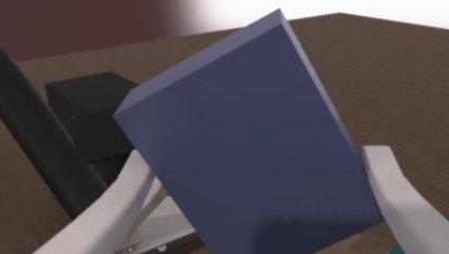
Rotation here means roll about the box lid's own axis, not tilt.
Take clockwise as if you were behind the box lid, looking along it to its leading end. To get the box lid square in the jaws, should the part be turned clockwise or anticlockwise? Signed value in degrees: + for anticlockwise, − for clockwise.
-28.0
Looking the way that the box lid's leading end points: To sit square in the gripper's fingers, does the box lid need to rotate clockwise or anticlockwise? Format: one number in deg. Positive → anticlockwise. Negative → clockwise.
-28.0
